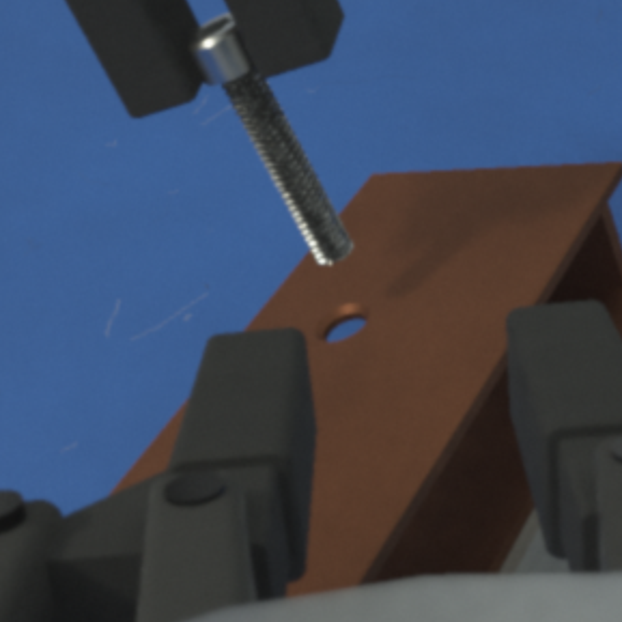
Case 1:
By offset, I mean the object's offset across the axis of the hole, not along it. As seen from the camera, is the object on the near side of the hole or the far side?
near
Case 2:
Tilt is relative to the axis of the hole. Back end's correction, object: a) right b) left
a
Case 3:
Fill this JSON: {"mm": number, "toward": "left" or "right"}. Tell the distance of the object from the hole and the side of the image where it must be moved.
{"mm": 4, "toward": "left"}
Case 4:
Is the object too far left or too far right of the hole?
right
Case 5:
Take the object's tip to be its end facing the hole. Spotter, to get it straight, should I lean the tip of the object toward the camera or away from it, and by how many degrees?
Away from the camera, 2°
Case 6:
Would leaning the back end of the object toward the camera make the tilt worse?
No
